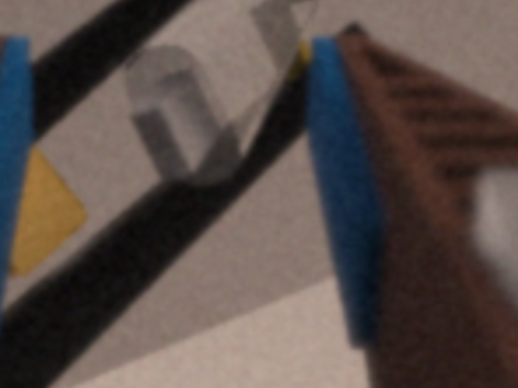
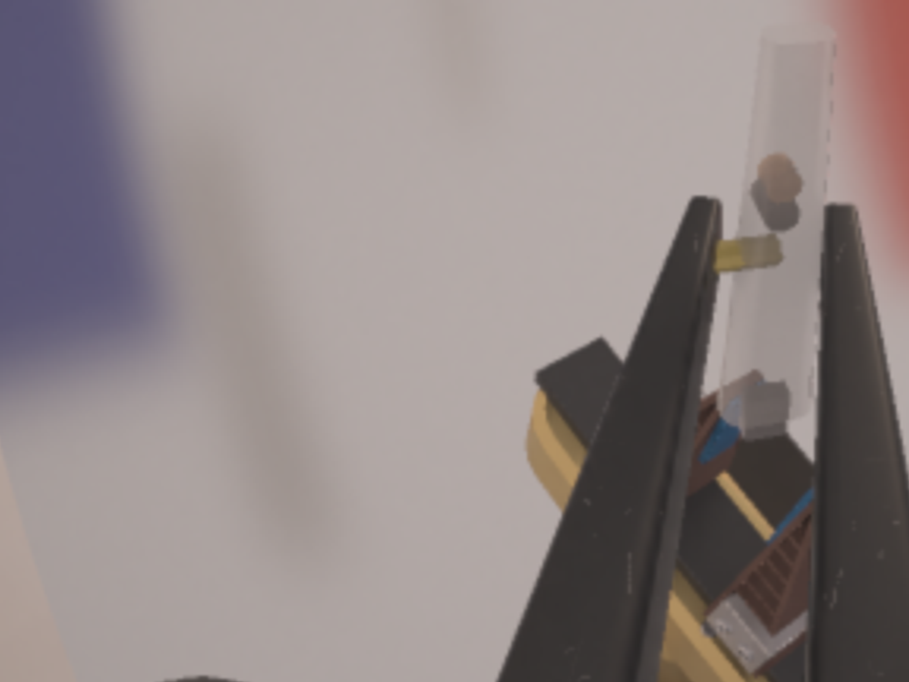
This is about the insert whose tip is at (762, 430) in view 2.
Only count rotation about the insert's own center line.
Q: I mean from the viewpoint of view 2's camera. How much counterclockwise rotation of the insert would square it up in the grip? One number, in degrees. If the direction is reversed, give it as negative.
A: -20

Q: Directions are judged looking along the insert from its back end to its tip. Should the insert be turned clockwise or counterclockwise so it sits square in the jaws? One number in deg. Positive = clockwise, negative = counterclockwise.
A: 20

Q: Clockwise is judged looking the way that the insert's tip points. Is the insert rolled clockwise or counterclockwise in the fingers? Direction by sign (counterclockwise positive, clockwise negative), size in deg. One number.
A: 20

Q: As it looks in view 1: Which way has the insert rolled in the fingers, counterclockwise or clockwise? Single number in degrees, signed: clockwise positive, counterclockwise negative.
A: 20
